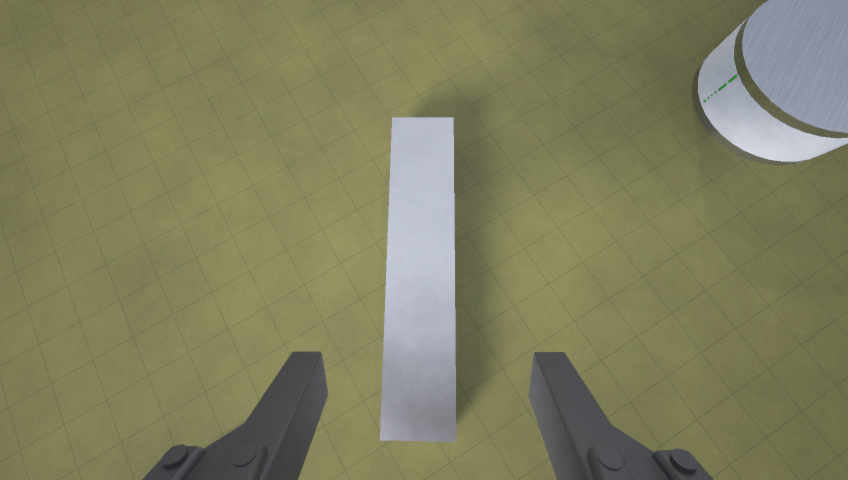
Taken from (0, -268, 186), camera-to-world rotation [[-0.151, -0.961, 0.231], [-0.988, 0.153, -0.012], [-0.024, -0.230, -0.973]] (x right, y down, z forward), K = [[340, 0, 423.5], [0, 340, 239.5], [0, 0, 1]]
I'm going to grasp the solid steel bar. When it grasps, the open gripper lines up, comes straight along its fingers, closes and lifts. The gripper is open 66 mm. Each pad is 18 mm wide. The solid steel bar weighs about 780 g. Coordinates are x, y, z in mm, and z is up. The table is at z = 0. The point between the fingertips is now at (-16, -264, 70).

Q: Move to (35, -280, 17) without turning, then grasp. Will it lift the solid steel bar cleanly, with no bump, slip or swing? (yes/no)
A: yes

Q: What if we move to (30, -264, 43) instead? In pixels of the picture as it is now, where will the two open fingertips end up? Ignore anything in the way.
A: (336, 252) and (489, 251)

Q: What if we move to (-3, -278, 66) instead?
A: (367, 324) and (561, 324)
